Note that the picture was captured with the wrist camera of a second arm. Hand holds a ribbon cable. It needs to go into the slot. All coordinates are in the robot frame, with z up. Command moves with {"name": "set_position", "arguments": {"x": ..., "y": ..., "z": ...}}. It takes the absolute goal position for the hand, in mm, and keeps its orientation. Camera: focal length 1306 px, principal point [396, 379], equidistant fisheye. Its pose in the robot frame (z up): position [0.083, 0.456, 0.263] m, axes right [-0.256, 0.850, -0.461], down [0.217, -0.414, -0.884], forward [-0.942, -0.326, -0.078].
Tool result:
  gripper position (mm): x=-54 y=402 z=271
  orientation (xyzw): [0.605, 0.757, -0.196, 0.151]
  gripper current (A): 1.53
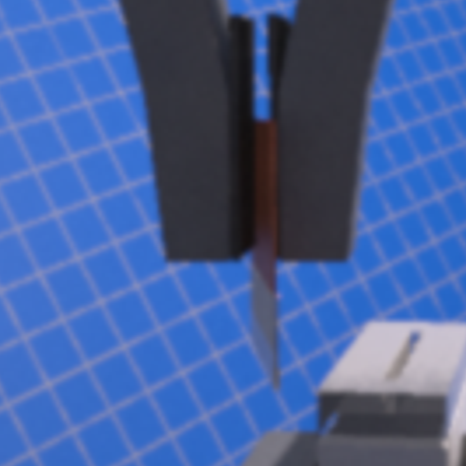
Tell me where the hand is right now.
x=-54 y=402 z=271
